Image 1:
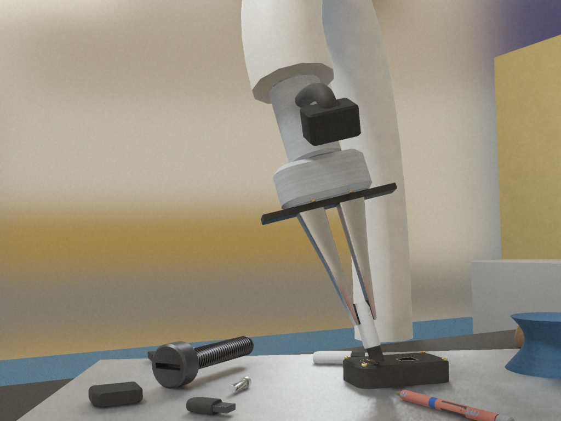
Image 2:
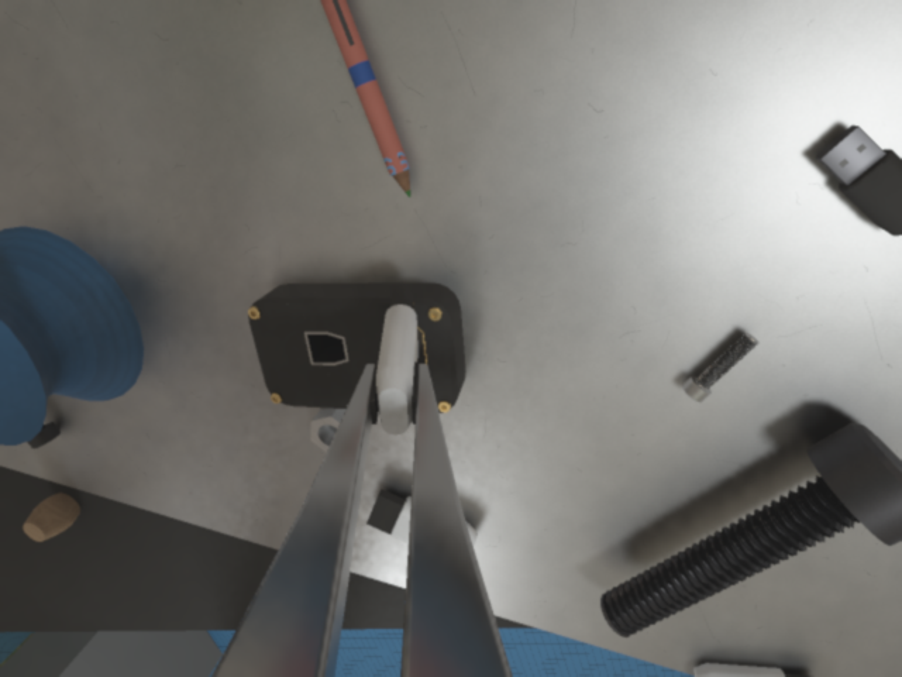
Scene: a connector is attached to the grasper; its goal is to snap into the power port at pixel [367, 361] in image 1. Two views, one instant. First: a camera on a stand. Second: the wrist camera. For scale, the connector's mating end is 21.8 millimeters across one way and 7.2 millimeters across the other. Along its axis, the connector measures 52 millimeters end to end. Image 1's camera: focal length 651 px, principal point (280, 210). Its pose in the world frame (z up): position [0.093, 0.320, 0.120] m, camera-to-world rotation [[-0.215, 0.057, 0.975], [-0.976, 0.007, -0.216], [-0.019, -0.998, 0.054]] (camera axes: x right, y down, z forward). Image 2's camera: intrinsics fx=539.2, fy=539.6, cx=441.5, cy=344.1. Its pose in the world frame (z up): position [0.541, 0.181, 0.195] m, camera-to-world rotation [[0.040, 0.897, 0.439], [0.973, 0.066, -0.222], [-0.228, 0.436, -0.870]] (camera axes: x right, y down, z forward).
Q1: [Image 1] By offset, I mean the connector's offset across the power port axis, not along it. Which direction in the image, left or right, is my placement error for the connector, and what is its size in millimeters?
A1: Right, 8.0 mm
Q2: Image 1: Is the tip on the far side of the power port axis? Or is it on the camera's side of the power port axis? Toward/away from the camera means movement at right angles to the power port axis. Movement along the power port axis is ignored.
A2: Camera's side
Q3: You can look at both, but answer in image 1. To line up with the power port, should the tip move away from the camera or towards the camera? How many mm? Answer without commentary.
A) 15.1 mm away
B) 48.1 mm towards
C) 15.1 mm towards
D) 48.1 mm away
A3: A
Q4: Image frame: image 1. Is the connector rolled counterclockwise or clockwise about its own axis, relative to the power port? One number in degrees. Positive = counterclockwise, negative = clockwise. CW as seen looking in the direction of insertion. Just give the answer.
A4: -7
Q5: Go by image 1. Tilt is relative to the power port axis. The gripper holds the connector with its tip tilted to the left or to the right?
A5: The tip is tilted to the right.
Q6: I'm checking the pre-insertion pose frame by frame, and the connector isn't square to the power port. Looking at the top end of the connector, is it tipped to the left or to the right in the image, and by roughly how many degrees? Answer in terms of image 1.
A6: To the left, about 16°
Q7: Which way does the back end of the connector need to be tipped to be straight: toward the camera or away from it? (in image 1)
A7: The back end needs to be tipped toward the camera.
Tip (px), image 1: (377, 362)
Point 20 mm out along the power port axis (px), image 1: (367, 338)
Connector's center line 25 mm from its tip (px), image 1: (368, 333)
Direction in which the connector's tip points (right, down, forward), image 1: [0.27, 0.94, -0.20]
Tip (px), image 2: (404, 312)
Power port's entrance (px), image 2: (415, 350)
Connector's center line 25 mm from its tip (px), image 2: (399, 355)
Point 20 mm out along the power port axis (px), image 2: (399, 376)
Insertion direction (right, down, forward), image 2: [0.23, -0.44, 0.87]
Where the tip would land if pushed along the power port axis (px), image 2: (406, 309)
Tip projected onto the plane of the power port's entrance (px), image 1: (377, 365)
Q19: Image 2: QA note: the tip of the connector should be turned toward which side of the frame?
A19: Right
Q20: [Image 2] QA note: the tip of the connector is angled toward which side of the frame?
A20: Left
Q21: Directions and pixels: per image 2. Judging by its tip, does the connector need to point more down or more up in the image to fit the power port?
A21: down
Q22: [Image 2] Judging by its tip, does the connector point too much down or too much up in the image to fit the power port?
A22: up
